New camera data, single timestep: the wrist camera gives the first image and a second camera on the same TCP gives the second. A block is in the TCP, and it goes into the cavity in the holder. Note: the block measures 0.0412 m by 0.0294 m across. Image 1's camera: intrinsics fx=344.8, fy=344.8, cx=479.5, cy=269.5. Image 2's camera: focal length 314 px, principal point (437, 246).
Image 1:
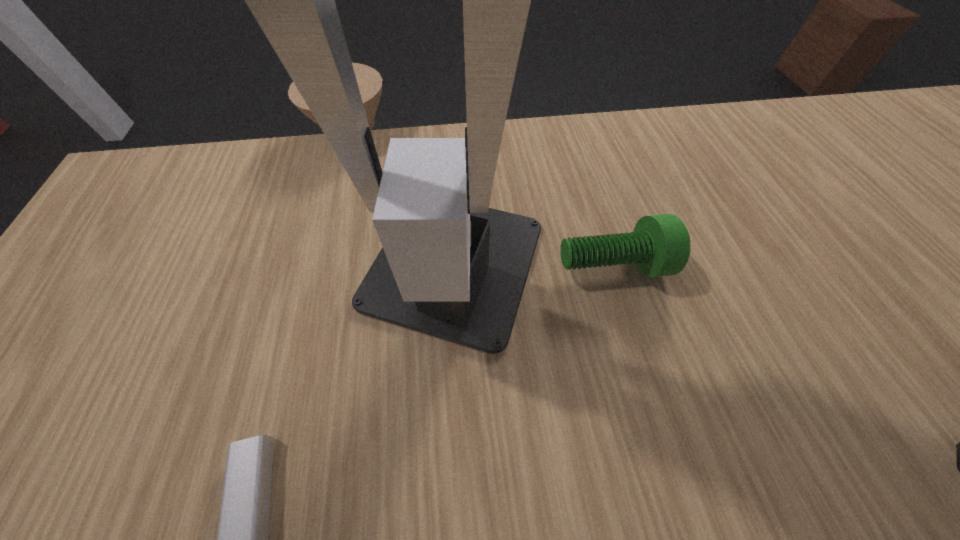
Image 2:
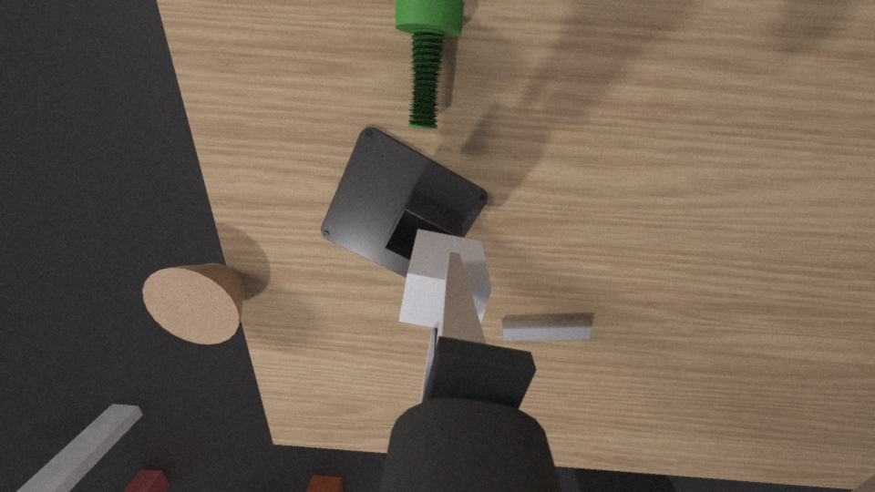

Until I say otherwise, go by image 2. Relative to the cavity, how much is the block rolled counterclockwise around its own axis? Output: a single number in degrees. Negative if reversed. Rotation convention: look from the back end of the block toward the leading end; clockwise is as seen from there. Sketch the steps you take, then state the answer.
Across its leading end, its midline runs from (414, 249) to (475, 260)
Matched to the cavity, that would run from (417, 241) to (472, 268)
So it's rolled about 18° counterclockwise
So: 18

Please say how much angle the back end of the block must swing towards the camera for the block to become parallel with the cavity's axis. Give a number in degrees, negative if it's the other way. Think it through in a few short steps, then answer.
If it were straight, the block would be seen about 27° from end-on
It's seen about 27° from end-on
Its back end leans 27 - 27 = 0°
So: 0

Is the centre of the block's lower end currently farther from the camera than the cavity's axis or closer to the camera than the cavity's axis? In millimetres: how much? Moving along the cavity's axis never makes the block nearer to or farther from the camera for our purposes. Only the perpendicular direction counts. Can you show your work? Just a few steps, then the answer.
Image 2: leading end at (445, 255), cavity at (423, 244)
Image 1: leading end at (439, 263), cavity at (448, 242)
Let g be the gap along the axis, d the offset away from image 2's camera, and s the offset to the right in image 2
s ≈ 14.8 mm
In image 2 it looks 4.5 mm out along the axis: 0.44 g + 0.9 d - 0.07 s = 4.5
In image 1 it looks -9.6 mm out along the axis: 0.62 g + 0.04 d - 0.78 s = -9.6
Solving: g = 2.8 mm, d = 4.8 mm
So: 4.8 mm farther
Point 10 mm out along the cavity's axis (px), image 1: (447, 229)
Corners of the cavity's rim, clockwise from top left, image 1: (436, 207), (488, 219), (462, 283), (404, 267)
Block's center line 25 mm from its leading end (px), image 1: (433, 230)
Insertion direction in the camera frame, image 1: [0.00, 0.55, 0.83]
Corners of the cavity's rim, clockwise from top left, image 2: (404, 210), (462, 240), (440, 275), (384, 247)
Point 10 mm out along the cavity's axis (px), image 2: (422, 251)
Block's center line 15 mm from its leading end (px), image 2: (444, 266)
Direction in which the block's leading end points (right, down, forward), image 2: [0.03, -0.43, 0.90]
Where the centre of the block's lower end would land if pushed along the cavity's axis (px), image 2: (445, 253)
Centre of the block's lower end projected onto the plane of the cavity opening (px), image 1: (439, 266)
